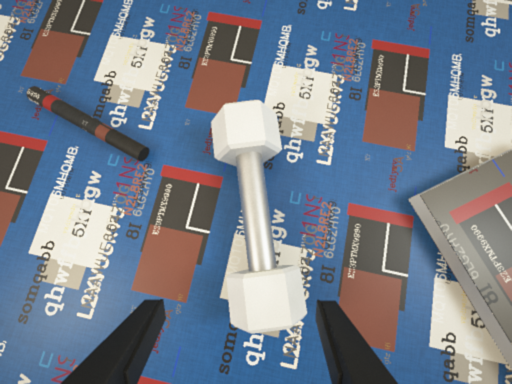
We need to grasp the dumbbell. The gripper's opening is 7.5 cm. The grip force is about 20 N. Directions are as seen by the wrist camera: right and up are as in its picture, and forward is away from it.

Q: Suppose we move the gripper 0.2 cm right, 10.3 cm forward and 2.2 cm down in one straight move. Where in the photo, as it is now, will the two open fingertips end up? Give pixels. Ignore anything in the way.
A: [206, 282] and [291, 282]

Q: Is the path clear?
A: No

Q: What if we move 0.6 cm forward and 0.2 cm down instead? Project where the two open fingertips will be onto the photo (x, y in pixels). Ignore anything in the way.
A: [168, 307] and [312, 308]

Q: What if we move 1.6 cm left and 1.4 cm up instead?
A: [133, 280] and [283, 281]

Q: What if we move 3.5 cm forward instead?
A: [183, 284] and [303, 284]
